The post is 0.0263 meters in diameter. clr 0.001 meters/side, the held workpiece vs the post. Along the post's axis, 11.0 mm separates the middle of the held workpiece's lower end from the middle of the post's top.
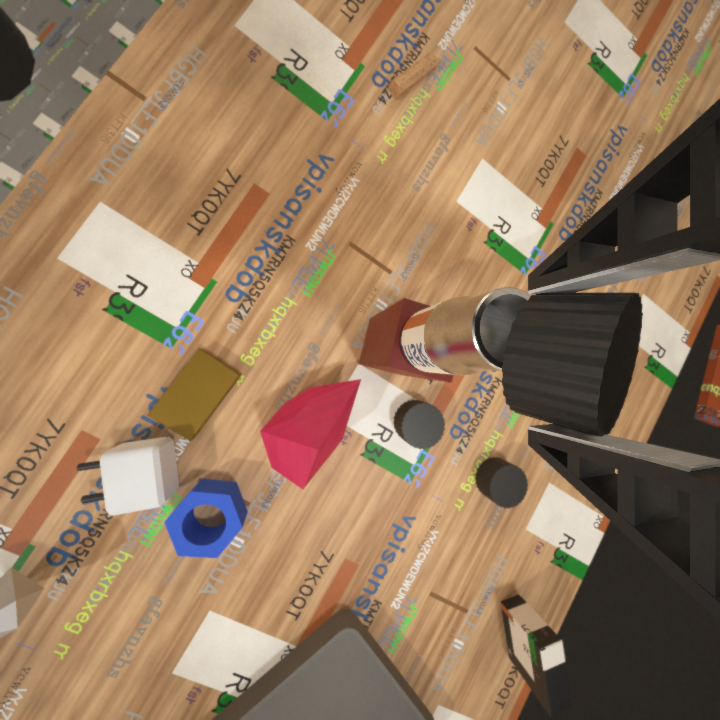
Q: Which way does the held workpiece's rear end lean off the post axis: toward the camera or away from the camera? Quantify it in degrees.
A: 27° away

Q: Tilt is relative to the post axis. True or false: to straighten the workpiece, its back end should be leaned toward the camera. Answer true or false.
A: true

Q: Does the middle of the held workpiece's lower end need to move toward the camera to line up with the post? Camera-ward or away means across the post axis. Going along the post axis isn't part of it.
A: no

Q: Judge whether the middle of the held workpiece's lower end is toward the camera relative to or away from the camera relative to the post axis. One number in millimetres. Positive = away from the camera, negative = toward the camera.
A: -3

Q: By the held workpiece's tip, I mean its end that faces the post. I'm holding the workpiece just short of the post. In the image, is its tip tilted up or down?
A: Up

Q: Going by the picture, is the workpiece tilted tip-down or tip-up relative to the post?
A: tip-up
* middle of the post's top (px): [511, 328]
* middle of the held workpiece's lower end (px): [531, 354]
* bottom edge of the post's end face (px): [514, 369]
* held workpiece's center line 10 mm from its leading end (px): [575, 360]
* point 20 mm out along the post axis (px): [568, 320]
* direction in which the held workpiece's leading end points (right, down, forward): [-0.63, -0.17, 0.76]
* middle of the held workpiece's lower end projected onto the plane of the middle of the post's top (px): [503, 355]
